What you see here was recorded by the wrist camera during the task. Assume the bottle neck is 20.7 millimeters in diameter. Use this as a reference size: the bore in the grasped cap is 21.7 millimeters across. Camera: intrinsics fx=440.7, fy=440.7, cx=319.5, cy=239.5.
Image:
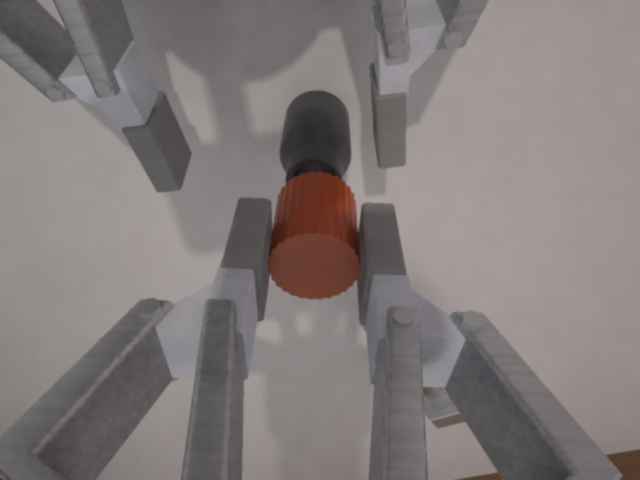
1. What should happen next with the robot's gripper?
Move the grasped cap 1 mm left. Then push it straight on.
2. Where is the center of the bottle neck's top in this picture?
[314, 184]
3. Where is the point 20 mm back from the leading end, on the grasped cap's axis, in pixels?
[314, 244]
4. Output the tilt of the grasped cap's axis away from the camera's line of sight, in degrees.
36.3
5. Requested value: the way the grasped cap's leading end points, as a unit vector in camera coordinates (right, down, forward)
[0.02, -0.65, 0.76]
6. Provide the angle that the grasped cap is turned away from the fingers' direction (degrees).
0.5
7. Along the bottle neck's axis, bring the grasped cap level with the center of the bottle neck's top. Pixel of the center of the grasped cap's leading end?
[317, 185]
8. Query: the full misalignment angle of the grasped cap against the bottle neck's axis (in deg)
0.3
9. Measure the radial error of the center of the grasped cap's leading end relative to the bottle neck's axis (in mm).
1
